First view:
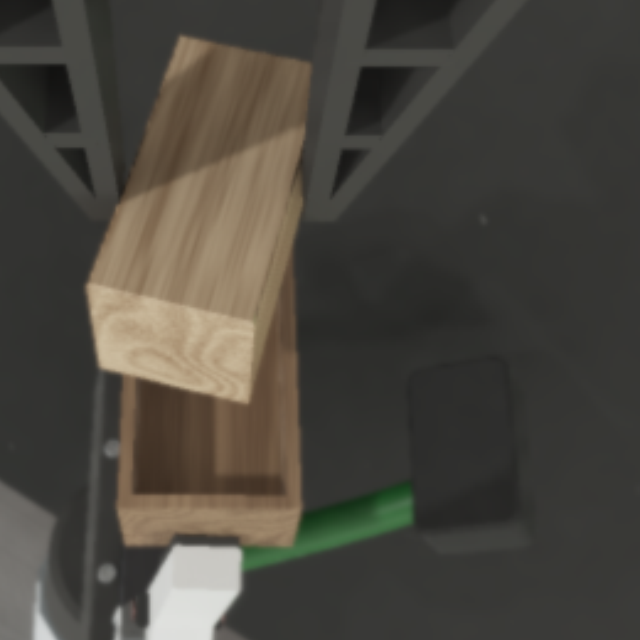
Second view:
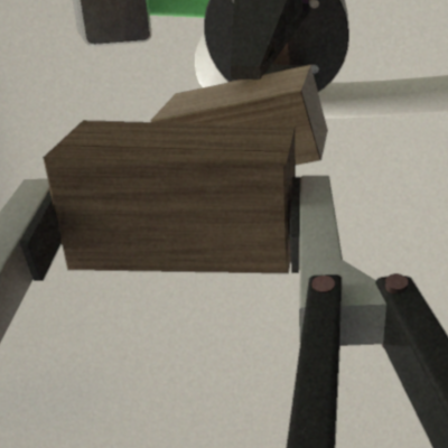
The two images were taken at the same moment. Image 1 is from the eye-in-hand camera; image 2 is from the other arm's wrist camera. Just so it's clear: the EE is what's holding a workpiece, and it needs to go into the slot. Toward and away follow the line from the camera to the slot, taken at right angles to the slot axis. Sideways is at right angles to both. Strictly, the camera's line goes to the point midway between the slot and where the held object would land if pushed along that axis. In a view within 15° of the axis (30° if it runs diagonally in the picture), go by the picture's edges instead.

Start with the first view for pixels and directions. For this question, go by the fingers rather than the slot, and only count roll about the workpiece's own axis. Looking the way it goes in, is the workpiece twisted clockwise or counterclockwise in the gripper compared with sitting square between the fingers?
It's twisted clockwise in the gripper.
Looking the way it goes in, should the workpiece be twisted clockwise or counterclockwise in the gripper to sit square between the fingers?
It should be twisted counterclockwise in the gripper.
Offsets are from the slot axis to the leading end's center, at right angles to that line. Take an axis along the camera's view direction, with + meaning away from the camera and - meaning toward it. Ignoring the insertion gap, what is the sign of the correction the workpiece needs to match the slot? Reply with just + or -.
-
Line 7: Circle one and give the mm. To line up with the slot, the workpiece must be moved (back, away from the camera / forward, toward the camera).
Forward, toward the camera, 8 mm
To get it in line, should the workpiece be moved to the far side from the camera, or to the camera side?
To the camera side, 8 mm.
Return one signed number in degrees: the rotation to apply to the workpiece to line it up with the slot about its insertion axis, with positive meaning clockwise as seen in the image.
-15
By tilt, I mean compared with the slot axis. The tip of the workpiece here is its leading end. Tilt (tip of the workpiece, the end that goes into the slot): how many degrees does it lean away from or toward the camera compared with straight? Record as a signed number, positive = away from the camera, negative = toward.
-2°
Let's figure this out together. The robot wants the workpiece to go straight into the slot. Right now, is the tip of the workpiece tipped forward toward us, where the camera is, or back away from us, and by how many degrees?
Forward toward us, 2 degrees.
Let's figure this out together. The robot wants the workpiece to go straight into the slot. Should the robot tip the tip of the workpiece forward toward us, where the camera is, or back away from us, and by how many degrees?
Back away from us, 2 degrees.
